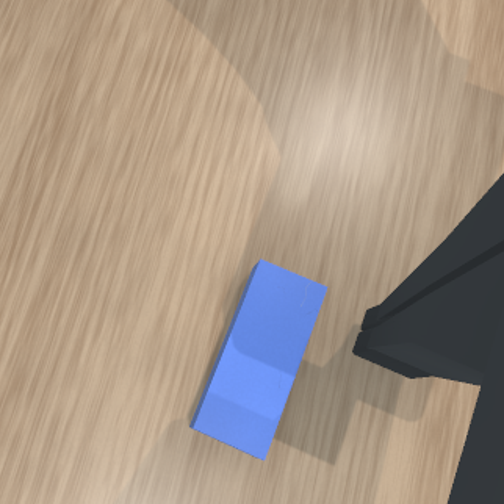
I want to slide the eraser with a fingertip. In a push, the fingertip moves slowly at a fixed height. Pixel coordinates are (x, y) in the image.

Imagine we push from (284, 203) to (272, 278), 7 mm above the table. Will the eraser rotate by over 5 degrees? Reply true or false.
false
